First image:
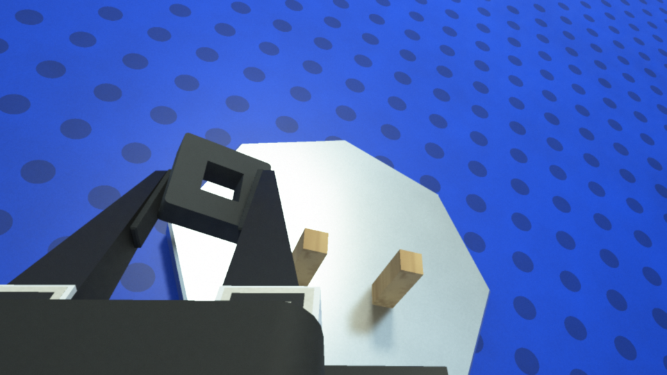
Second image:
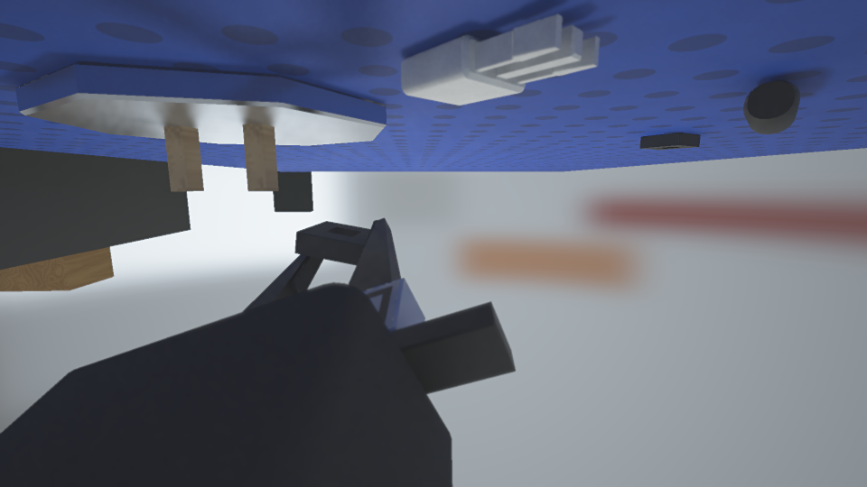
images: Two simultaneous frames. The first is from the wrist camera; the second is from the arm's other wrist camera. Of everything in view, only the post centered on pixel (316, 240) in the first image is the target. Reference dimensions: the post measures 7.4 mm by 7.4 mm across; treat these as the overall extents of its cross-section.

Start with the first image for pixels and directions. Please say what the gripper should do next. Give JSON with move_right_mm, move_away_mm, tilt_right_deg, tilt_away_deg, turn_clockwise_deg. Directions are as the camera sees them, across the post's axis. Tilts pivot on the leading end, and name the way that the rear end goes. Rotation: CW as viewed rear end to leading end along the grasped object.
{"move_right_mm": 30.2, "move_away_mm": 10.3, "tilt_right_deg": -9, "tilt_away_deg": -5, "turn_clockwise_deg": 0}
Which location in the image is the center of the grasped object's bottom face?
[213, 198]
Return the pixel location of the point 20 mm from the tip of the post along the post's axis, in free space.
[338, 199]
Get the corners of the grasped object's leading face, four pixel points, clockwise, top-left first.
[177, 149], [261, 180], [251, 249], [155, 219]
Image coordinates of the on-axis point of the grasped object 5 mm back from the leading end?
[219, 186]
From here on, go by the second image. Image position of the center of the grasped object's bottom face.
[344, 231]
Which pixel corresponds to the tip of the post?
[263, 191]
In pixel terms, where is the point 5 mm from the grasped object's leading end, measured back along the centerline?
[342, 245]
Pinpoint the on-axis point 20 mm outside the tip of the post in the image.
[267, 245]
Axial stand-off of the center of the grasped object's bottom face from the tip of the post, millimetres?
13.8 mm
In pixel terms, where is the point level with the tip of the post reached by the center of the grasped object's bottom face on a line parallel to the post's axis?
[342, 191]
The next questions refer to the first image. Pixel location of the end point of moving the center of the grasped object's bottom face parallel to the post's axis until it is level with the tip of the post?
[205, 228]
